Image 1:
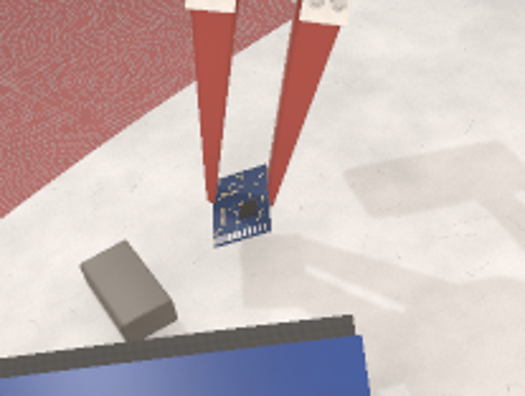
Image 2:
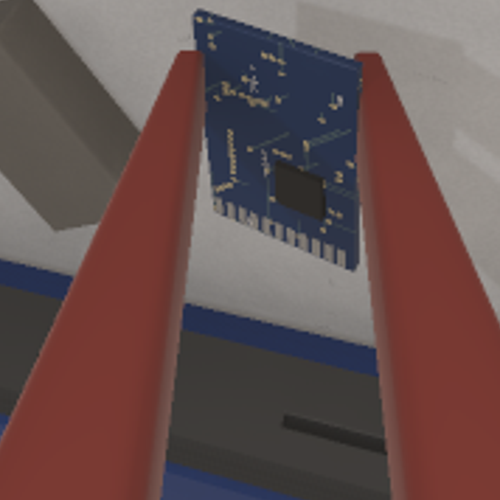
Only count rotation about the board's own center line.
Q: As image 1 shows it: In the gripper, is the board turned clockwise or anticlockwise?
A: anticlockwise
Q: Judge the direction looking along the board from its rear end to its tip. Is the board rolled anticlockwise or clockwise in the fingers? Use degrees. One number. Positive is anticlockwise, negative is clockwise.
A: -27
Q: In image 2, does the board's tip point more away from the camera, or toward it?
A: away
